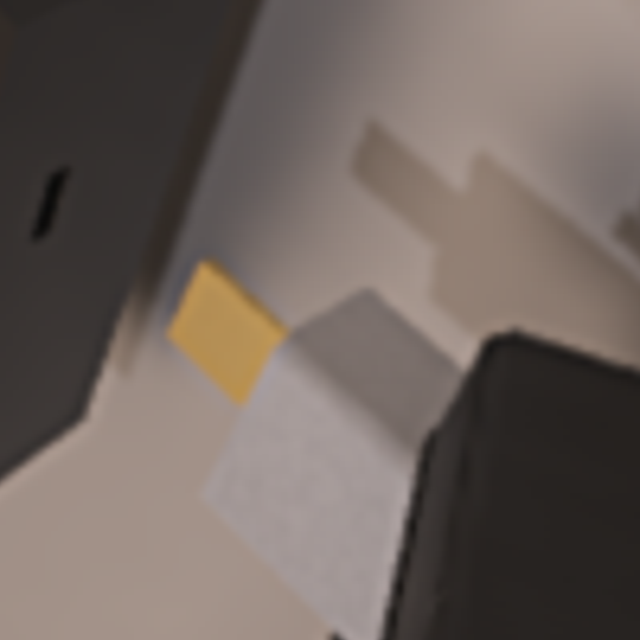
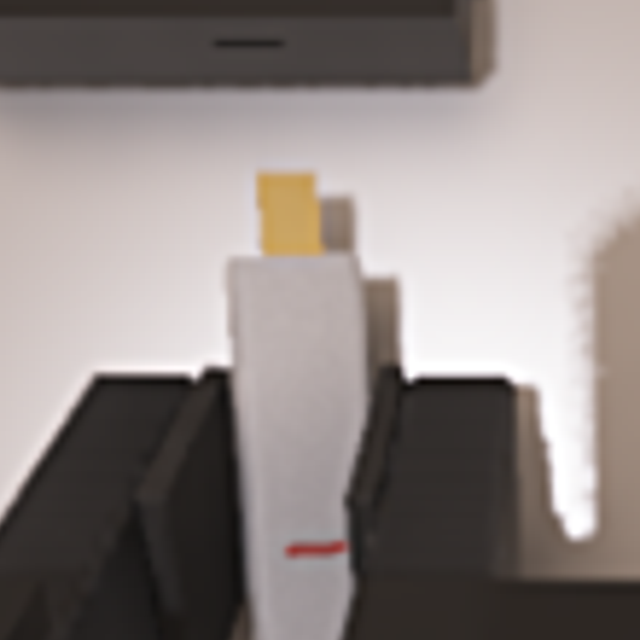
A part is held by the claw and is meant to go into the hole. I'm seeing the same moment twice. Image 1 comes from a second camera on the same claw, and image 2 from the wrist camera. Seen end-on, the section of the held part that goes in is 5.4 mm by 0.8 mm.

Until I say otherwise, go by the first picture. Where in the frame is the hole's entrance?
(51, 203)

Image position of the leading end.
(188, 296)

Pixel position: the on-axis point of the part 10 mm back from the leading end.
(308, 408)

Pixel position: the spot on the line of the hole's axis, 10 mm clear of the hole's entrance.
(156, 313)

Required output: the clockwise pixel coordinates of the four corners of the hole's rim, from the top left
(50, 176), (71, 164), (51, 230), (31, 242)

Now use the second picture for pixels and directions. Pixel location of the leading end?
(285, 172)

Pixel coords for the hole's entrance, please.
(248, 43)

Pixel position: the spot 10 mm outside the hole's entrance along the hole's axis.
(248, 153)

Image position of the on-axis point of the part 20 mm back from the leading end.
(300, 391)

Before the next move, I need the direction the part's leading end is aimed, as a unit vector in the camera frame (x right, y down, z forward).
[-0.07, -1.00, 0.00]

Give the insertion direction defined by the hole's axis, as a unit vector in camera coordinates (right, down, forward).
[0.00, -1.00, 0.00]

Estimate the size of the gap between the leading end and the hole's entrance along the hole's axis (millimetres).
11.7

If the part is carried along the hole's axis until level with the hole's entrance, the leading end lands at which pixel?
(285, 44)

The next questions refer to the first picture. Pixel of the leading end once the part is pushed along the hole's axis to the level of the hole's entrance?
(63, 166)

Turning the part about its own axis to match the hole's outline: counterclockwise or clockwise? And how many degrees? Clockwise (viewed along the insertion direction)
Hard to tell from this view: somewhere between 9° counterclockwise and 39° counterclockwise. A closer look or another angle would help.

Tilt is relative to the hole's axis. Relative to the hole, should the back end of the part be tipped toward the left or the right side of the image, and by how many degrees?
Toward the left side, 2 degrees

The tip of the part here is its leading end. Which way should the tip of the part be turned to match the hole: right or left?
Right

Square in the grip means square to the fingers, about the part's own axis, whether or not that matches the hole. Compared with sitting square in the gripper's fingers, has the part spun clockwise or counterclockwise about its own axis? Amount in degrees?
Hard to tell from this view: somewhere between 24° clockwise and 6° counterclockwise. I'd look again from closer, or from another side.

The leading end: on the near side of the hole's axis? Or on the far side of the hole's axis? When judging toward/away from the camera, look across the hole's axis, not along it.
near side

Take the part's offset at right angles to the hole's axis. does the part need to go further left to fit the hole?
yes

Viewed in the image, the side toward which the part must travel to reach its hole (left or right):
Left
